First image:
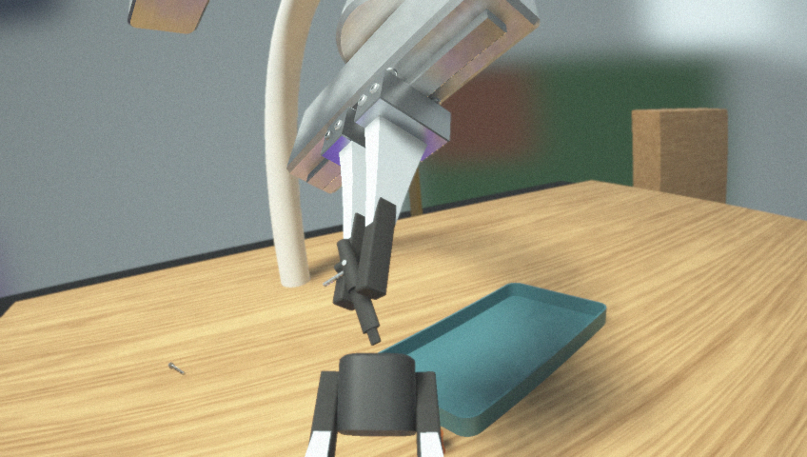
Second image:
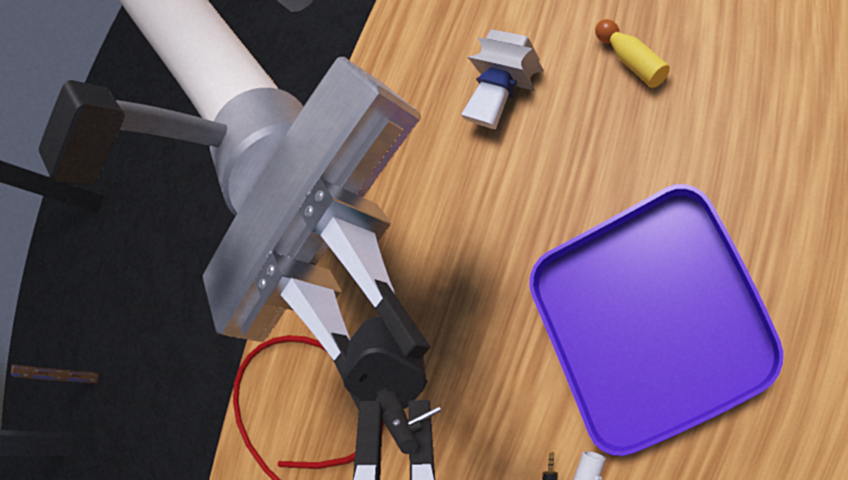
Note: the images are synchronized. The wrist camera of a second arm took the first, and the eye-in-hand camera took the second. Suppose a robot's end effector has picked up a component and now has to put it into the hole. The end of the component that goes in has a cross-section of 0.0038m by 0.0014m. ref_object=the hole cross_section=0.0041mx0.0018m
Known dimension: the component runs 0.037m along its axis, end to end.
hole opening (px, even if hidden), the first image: (384, 357)
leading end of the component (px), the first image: (376, 343)
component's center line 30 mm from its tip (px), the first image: (348, 260)
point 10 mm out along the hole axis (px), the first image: (384, 324)
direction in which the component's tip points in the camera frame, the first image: [0.33, 0.81, -0.48]
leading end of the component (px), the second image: (382, 391)
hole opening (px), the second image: (363, 378)
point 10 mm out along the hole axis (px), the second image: (361, 396)
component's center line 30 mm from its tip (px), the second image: (402, 433)
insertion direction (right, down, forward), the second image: [-0.05, -0.34, 0.94]
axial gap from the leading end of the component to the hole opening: 5.8 mm
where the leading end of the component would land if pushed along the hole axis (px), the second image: (382, 381)
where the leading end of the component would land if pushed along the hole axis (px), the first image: (376, 361)

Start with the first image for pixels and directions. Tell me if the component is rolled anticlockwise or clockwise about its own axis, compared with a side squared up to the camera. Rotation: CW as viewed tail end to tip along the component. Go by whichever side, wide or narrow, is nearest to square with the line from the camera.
clockwise

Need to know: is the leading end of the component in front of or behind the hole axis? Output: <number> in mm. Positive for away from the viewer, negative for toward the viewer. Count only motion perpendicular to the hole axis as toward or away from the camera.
6.0

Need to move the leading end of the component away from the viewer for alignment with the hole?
no

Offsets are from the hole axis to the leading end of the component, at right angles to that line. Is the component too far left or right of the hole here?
left

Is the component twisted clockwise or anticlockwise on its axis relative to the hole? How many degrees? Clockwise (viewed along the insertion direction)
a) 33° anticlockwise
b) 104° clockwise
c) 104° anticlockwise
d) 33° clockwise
d

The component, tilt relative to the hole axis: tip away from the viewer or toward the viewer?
toward

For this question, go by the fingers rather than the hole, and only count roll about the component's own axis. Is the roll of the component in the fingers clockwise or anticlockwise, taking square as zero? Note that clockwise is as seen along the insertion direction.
anticlockwise

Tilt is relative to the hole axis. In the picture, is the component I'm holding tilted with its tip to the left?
No

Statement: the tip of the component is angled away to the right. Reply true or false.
true
